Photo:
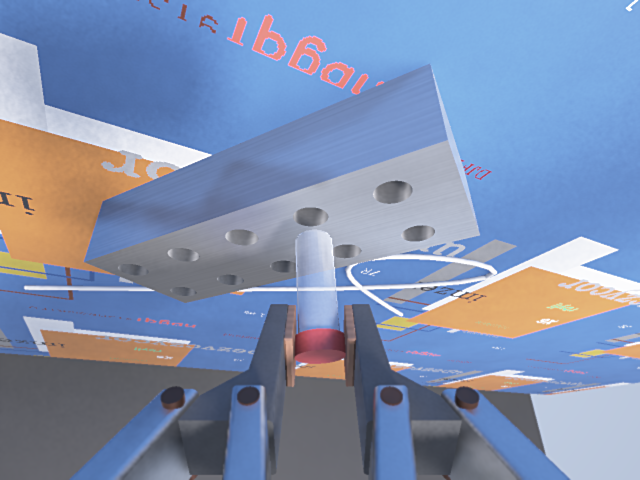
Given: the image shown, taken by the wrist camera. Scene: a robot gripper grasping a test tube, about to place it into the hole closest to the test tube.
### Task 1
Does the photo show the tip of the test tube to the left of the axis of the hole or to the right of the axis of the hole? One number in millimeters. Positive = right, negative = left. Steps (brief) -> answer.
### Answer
Tip at (313, 238), hole at (310, 217)
Gap along the axis ≈ 12.7 mm
Pushed straight in, it lands at (313, 206)
Its miss has a component of 2.7 px right
Scale that way ≈ 2.86 px/mm
Offset = 2.7 / 2.86 = 0.9 mm
=> +0.9
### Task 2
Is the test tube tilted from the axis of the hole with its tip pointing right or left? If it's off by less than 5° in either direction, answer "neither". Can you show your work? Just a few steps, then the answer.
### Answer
Tip at (313, 238)
30 mm back along its center line: (318, 327)
If it were straight, that would be at (313, 329)
The difference has a component of 4.8 px right
At about 3.49 px/mm, that's 4.8 / 3.49 = 1.4 mm
Its back end leans asin(1.4 / 30) = 3° that way, so its tip points left
=> neither
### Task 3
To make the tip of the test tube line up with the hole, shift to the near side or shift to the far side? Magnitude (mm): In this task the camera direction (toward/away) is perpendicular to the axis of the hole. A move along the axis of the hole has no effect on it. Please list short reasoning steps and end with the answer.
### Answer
Tip at (313, 238), hole at (310, 217)
Gap along the axis ≈ 12.7 mm
Pushed straight in, it lands at (313, 206)
Its miss has a component of 10.8 px to the near side
Scale that way ≈ 1.57 px/mm
Offset = 10.8 / 1.57 = 6.9 mm
=> far side, 6.9 mm
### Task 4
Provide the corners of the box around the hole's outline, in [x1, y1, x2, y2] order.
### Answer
[293, 207, 328, 226]
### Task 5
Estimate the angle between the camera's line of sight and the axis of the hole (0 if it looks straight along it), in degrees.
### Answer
58°
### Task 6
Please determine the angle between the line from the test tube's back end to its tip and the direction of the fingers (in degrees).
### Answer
34°
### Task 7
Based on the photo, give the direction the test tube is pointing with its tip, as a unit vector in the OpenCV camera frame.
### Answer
[-0.06, -0.85, 0.53]
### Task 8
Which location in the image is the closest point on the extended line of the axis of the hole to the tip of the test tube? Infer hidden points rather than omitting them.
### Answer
(310, 248)
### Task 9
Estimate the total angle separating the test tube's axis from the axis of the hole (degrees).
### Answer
4°
